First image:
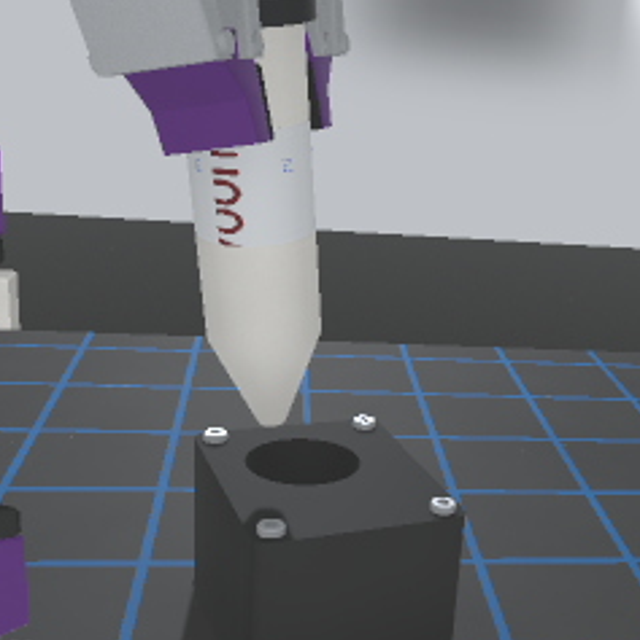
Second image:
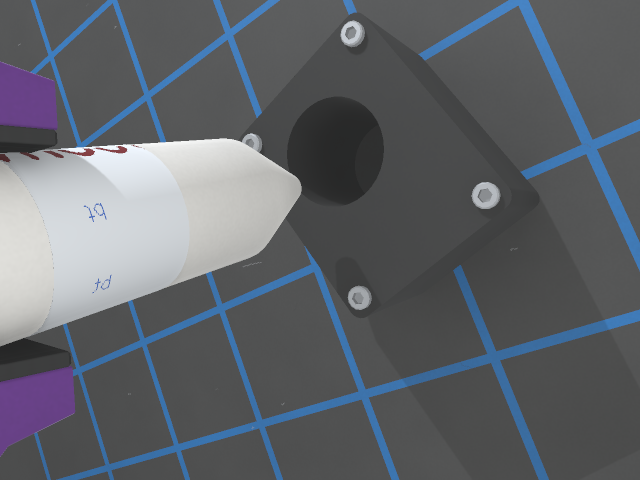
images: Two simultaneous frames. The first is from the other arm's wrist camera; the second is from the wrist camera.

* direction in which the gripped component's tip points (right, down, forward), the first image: [-0.02, 0.90, 0.45]

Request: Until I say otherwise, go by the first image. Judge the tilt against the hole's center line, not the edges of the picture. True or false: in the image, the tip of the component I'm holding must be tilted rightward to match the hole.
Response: False

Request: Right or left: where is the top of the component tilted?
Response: left

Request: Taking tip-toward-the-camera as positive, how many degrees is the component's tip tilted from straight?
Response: -7 degrees

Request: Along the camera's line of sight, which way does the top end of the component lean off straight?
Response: Toward the camera
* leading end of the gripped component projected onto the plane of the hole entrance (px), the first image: (270, 472)
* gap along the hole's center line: 15.5 mm
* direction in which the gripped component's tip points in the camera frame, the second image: [0.52, -0.20, 0.83]
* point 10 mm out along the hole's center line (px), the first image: (304, 428)
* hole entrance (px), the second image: (333, 152)
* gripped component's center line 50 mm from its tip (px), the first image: (257, 243)
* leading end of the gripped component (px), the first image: (271, 419)
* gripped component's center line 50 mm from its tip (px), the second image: (150, 216)
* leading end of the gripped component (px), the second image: (290, 187)
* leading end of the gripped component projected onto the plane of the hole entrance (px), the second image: (317, 189)

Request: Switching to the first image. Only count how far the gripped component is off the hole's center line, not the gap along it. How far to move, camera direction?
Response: 8.0 mm away from the camera.

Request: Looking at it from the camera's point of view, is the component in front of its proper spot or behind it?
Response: front
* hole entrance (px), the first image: (303, 460)
